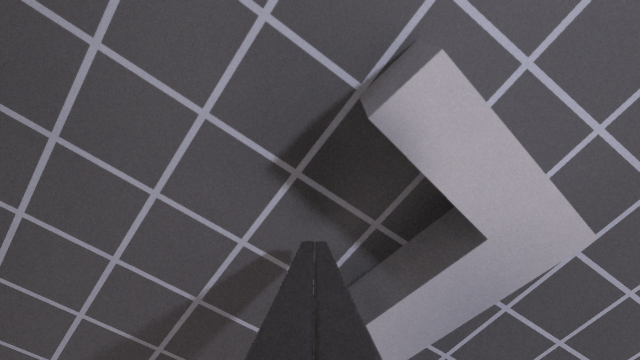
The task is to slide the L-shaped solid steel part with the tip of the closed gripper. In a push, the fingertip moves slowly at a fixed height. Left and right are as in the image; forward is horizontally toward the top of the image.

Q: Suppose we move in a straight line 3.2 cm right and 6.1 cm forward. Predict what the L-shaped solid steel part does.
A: It slides, and turns clockwise by about 25° (seen from above).

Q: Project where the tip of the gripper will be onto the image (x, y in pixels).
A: (426, 65)

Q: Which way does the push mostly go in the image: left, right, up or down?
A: up
